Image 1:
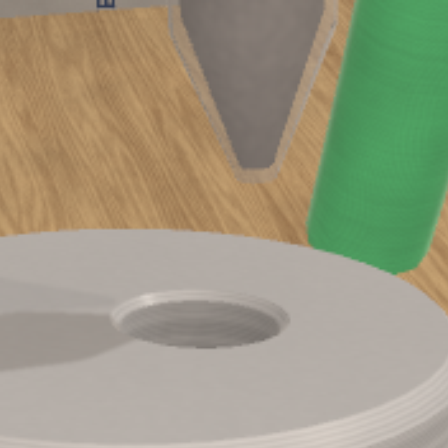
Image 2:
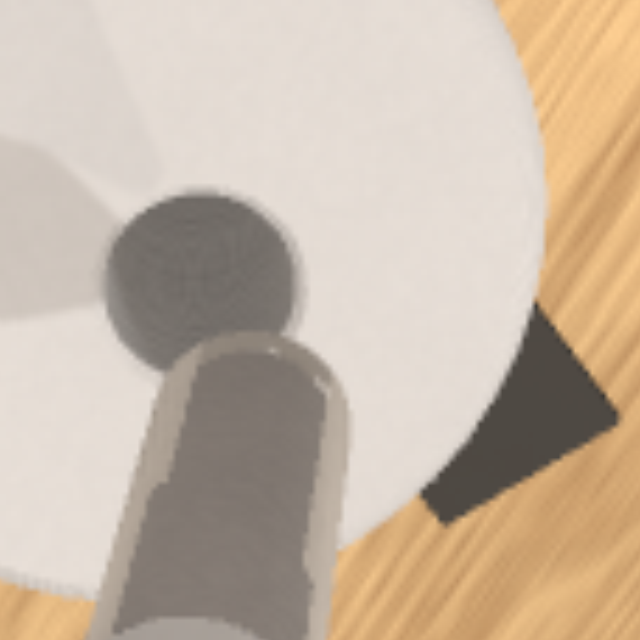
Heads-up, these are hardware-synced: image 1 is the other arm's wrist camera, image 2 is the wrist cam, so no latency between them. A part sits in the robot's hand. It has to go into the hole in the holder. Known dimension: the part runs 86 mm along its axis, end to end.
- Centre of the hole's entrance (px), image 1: (199, 317)
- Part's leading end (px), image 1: (256, 177)
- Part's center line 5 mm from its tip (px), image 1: (254, 93)
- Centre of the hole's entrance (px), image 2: (199, 291)
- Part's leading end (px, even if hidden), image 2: (263, 367)
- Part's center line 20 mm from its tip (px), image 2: (233, 512)
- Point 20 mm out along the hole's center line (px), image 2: (206, 421)
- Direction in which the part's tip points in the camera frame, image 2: [0.12, -0.46, 0.88]
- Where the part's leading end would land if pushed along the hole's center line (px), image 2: (257, 315)
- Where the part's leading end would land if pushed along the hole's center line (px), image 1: (249, 312)
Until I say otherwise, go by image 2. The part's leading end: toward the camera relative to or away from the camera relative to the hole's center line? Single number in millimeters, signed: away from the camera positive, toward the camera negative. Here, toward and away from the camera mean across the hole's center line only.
1.6
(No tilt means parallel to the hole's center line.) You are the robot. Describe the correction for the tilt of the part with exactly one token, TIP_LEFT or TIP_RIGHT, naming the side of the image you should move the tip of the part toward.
TIP_LEFT
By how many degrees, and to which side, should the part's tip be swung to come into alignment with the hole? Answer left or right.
5.8 degrees, left
